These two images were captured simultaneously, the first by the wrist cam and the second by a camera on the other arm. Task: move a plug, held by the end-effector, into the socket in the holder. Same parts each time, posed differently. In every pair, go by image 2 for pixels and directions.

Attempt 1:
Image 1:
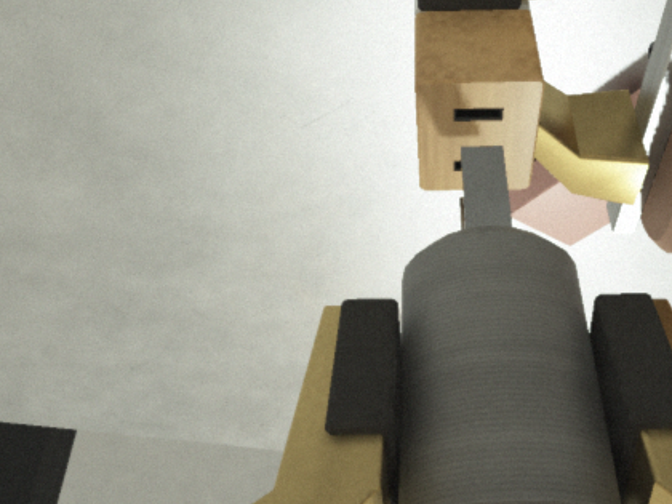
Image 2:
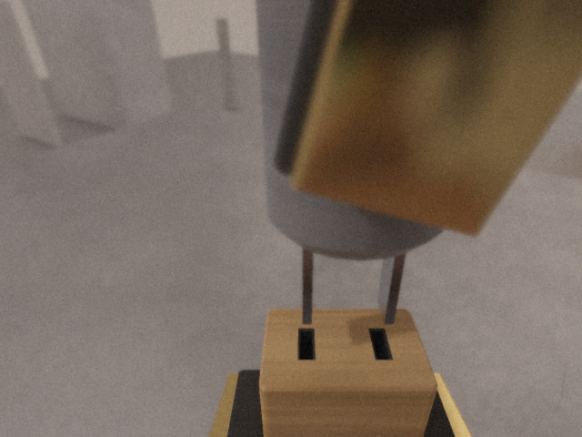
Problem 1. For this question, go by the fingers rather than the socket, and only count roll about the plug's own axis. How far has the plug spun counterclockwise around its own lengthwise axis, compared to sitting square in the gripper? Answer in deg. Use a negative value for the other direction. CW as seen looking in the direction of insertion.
0
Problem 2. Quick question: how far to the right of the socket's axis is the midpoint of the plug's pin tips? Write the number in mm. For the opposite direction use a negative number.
0.0
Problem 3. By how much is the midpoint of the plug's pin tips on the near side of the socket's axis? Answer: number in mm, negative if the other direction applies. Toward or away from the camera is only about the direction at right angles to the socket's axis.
0.0
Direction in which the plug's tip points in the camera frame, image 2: [0.00, 0.84, 0.55]

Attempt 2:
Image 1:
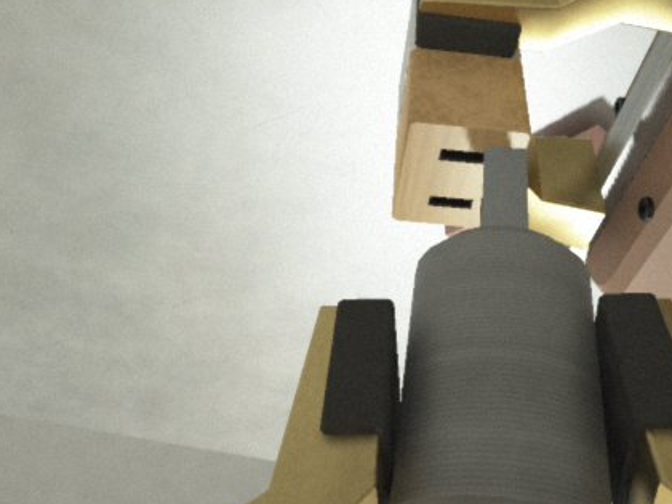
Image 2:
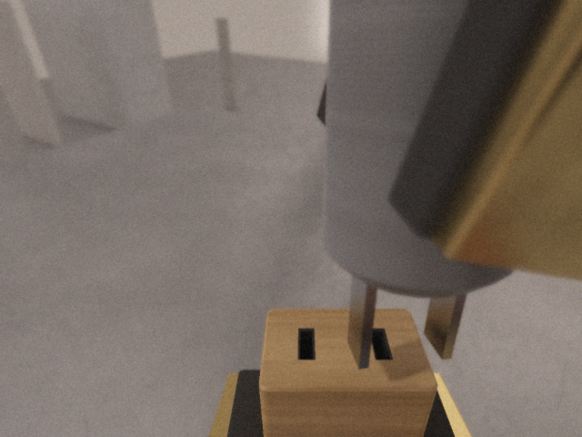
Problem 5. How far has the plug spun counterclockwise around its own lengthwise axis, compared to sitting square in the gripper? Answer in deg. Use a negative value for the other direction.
0
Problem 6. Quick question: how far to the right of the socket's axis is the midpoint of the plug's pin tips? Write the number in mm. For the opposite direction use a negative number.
8.7
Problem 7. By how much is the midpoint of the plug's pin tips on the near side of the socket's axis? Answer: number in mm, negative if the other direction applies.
4.0
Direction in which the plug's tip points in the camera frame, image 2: [0.00, 0.88, 0.48]

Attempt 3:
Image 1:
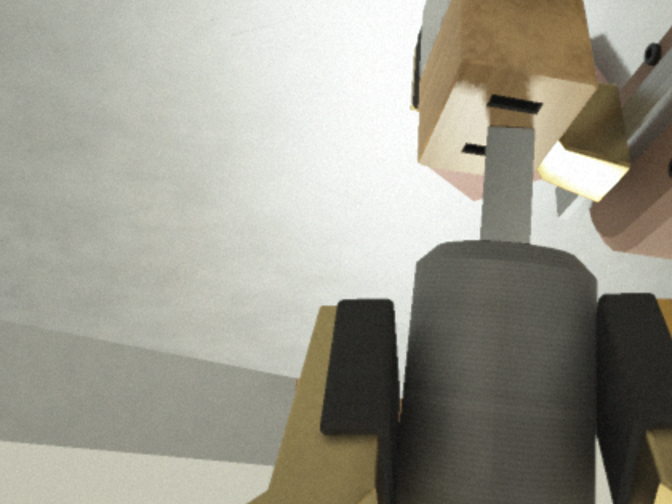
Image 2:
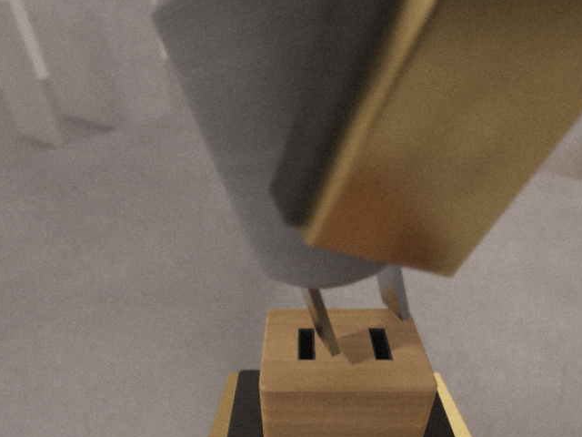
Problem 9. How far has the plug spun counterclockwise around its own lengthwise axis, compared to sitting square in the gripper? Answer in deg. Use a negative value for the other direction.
7
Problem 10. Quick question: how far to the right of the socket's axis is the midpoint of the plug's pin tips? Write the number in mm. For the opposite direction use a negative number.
3.0
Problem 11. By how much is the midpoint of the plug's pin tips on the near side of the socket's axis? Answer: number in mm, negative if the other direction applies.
0.0
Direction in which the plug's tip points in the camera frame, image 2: [0.29, 0.80, 0.52]
